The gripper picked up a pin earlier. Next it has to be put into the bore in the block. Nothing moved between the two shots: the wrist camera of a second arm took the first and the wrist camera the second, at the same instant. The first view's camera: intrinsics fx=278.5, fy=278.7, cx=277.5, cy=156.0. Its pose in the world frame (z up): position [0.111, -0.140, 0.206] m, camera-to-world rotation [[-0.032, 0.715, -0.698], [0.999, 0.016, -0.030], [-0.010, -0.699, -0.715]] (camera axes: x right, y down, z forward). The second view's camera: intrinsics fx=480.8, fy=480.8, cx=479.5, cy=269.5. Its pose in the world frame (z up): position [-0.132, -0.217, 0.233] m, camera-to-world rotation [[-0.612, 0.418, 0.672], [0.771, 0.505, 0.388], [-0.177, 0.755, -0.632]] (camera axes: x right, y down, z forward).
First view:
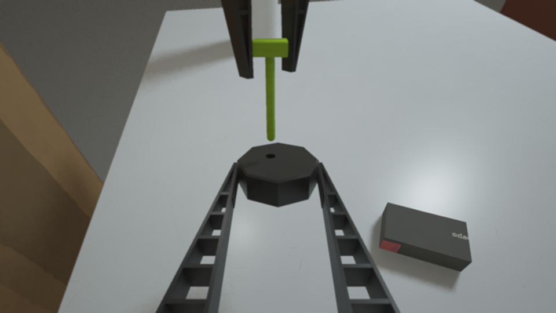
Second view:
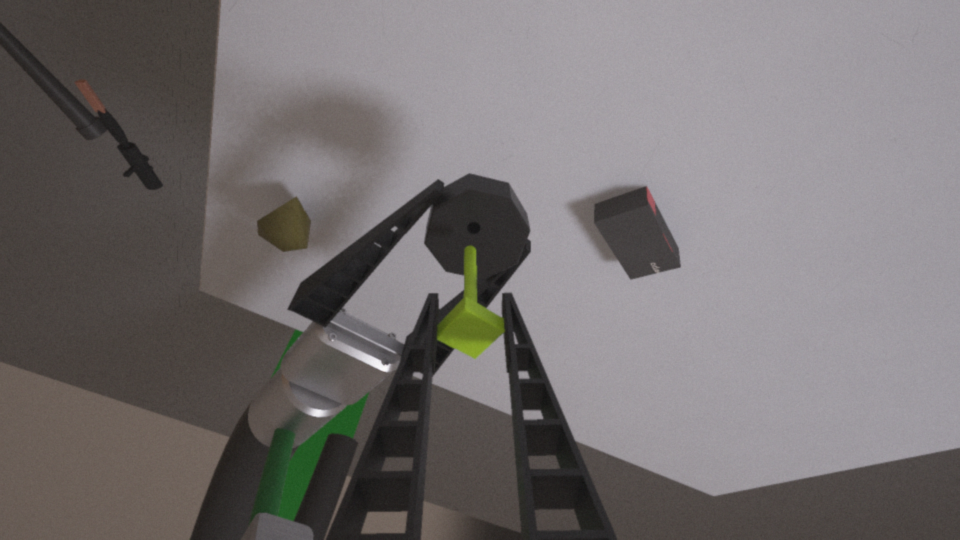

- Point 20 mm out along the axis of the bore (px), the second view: (474, 254)
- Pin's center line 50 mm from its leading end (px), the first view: (269, 42)
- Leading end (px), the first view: (271, 140)

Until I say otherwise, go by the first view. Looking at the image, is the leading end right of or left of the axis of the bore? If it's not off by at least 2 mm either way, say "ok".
ok
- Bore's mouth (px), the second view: (473, 228)
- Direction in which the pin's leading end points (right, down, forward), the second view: [-0.02, -0.59, 0.81]
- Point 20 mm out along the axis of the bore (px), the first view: (270, 123)
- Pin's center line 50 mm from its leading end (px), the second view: (470, 333)

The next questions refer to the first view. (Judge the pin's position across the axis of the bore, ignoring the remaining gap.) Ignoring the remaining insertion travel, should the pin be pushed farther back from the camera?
Yes.

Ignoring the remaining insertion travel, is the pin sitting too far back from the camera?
No.
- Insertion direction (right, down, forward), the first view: [0.00, 0.88, 0.47]
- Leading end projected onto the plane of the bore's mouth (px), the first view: (271, 158)

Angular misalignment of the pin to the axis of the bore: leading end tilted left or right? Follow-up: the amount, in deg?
0 deg
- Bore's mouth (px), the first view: (270, 156)
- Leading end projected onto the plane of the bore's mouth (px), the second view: (470, 233)
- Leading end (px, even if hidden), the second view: (470, 248)

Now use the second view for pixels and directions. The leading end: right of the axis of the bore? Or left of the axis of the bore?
Left

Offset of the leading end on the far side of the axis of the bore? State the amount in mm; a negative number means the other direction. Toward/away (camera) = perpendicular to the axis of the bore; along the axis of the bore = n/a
2.9

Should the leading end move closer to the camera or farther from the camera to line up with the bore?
Closer
